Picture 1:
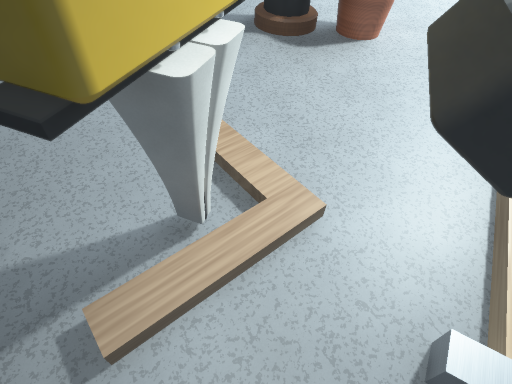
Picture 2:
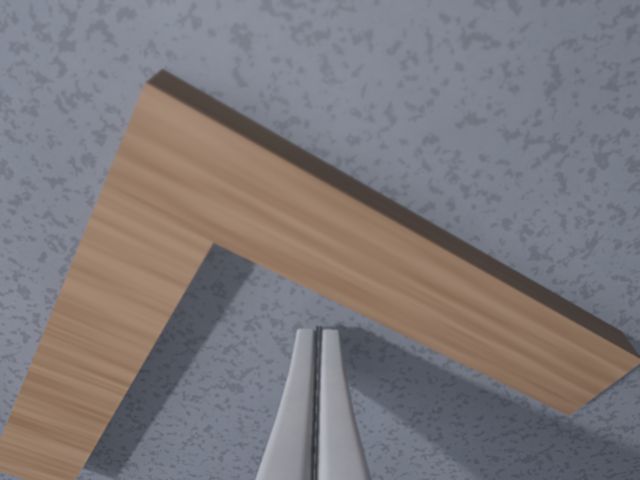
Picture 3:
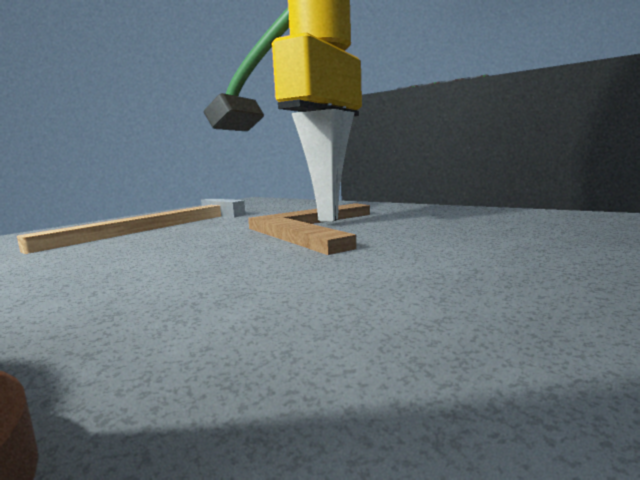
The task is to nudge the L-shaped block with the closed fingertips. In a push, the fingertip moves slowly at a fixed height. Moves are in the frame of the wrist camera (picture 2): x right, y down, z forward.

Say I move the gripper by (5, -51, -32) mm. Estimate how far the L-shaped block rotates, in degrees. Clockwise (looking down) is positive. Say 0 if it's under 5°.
-20

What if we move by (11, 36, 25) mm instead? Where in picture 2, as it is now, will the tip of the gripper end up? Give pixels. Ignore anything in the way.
(351, 435)
